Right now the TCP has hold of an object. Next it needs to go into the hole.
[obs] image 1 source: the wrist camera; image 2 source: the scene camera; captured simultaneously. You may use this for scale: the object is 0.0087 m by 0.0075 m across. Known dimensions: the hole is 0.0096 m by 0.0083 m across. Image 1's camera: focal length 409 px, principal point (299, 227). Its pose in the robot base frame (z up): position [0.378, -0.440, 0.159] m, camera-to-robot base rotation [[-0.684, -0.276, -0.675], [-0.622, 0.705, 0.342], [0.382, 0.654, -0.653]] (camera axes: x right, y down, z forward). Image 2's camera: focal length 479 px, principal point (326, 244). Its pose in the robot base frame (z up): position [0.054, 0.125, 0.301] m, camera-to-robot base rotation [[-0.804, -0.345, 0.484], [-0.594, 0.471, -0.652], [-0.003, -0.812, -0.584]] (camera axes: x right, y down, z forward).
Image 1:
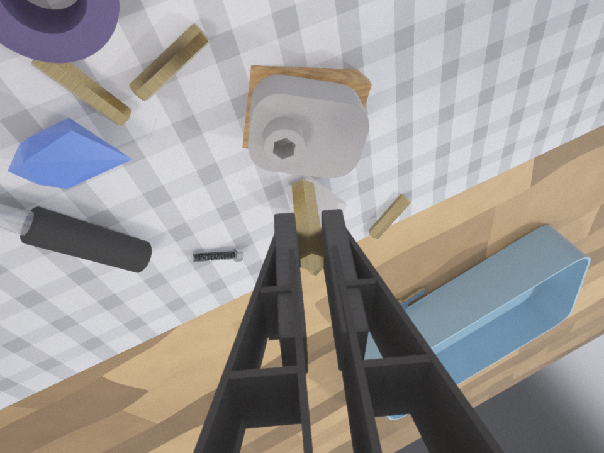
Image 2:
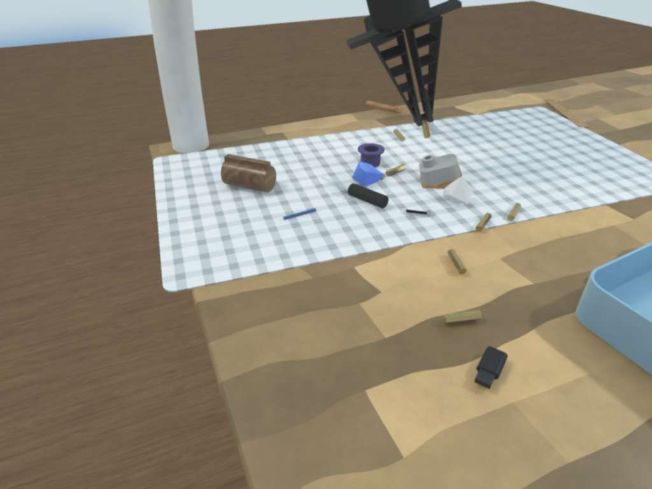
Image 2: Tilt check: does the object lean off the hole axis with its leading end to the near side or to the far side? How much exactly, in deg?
Far side, 3.1°
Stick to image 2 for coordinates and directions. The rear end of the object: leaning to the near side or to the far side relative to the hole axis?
Near side
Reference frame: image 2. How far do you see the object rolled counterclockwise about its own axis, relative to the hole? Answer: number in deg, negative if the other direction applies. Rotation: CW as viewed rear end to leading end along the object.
12.8
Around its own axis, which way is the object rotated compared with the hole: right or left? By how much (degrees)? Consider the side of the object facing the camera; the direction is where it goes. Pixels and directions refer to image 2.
Right, 12.8°
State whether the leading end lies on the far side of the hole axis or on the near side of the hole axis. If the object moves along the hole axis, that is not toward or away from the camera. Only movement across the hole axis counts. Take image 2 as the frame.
Far side
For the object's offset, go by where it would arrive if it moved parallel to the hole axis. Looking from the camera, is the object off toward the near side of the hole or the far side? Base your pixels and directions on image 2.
Far side
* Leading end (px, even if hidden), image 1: (302, 188)
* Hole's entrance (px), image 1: (284, 148)
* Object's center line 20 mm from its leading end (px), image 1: (308, 229)
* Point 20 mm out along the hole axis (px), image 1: (286, 178)
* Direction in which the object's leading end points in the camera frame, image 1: [-0.07, -0.70, 0.71]
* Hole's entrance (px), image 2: (427, 157)
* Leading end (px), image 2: (427, 137)
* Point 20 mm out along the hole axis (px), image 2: (424, 143)
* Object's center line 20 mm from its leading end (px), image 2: (424, 122)
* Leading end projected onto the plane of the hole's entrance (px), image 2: (431, 156)
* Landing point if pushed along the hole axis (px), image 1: (296, 147)
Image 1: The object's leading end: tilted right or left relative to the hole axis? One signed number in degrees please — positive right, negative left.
0.4
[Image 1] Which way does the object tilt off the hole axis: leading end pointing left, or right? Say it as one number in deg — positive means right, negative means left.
0.4
